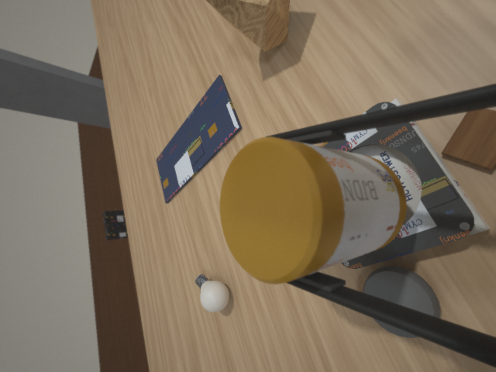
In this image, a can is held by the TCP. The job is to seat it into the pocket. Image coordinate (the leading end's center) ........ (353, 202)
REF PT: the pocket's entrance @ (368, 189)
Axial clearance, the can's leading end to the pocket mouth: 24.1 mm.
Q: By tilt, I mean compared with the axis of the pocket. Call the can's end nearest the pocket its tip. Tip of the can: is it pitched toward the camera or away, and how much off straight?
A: Toward, 2°
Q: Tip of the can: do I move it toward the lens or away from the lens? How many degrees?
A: Away from the lens, 2°
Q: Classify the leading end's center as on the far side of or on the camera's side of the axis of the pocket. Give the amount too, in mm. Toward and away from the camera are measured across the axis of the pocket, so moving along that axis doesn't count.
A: 0.5 mm to the camera's side
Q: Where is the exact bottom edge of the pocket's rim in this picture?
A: (372, 233)
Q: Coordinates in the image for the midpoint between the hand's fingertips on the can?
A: (271, 204)
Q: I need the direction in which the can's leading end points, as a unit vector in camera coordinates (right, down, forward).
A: [0.77, 0.01, 0.64]
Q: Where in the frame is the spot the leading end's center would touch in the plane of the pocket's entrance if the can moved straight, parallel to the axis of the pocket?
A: (370, 201)
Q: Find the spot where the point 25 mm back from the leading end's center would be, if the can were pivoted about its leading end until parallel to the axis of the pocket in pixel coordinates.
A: (332, 204)
